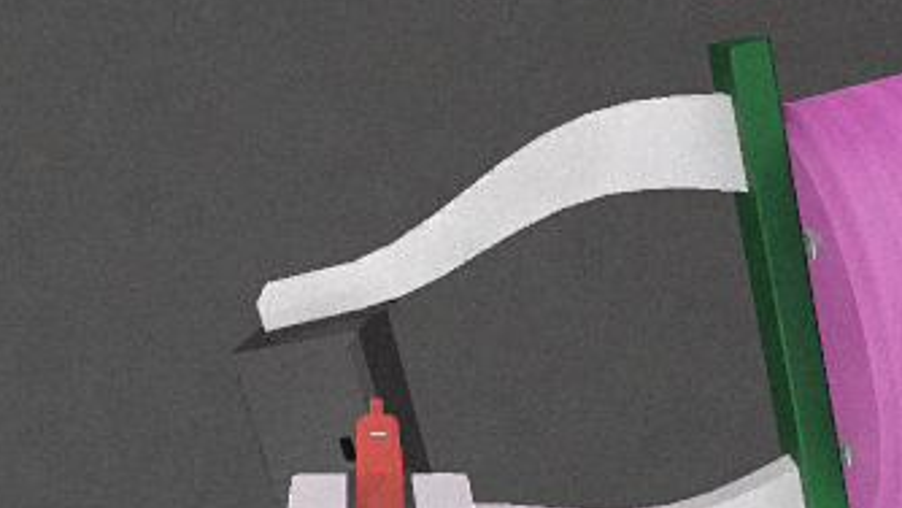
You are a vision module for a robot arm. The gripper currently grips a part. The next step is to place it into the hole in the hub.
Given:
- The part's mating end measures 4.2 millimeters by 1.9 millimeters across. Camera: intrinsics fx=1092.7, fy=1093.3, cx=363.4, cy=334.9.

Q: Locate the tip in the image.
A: (376, 409)
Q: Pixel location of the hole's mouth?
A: (348, 449)
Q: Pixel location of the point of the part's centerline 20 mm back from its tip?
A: (378, 452)
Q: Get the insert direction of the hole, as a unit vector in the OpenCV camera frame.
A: [0.28, -0.32, 0.90]
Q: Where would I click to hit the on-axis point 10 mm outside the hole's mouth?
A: (329, 475)
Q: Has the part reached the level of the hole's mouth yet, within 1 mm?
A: Yes
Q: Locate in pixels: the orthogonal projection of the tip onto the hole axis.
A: (347, 450)
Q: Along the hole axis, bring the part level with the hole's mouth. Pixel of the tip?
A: (376, 408)
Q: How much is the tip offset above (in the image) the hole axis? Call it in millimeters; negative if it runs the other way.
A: 8
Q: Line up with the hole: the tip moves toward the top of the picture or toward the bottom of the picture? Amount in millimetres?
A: Down, 8 mm
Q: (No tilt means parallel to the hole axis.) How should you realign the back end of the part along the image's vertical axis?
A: Tilt it down
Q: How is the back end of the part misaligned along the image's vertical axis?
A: Tilted up
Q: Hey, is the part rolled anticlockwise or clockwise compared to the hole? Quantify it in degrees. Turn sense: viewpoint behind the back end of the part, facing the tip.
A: Unclear from this view: somewhere between 22° clockwise and 6° anticlockwise. I'd look again from closer, or from another side.
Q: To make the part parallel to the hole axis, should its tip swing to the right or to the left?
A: Right
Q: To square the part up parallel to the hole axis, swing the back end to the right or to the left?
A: Left
